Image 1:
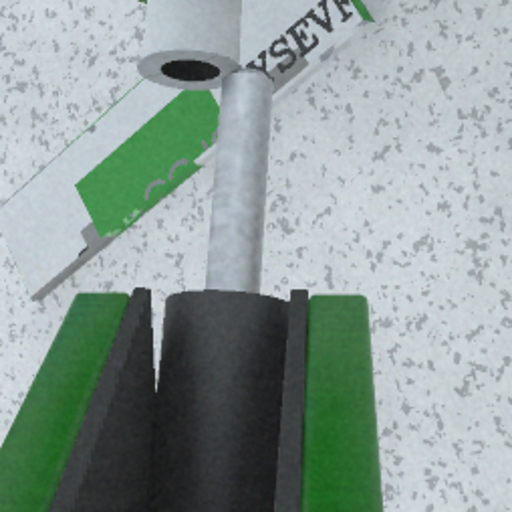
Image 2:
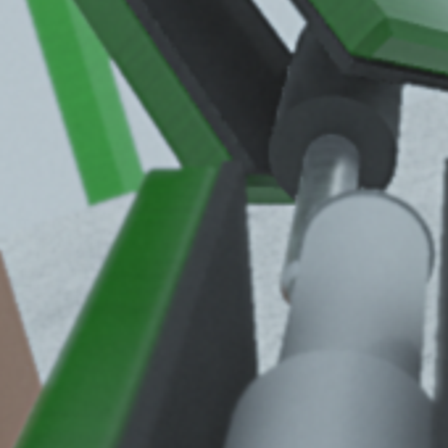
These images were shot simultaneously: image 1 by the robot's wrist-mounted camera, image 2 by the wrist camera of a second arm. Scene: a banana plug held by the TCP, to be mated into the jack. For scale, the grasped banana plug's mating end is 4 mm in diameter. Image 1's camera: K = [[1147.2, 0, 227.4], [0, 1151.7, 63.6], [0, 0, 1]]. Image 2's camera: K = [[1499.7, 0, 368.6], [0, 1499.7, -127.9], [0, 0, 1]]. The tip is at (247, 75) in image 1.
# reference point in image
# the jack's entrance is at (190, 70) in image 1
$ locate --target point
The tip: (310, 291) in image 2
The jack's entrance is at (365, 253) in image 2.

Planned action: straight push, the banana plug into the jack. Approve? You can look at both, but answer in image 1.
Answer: Not yet. Move the banana plug 4.5 mm left and 1.0 mm to the far side. Then guide it straight in.
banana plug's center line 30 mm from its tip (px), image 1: (218, 482)
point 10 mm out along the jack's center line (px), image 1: (183, 193)
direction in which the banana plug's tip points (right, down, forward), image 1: [0.07, -0.91, 0.40]
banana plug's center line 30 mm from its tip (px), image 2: (344, 86)
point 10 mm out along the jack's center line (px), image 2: (376, 180)
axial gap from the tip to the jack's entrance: 0.6 mm
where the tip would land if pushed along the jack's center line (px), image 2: (309, 296)
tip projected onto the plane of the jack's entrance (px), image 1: (248, 68)
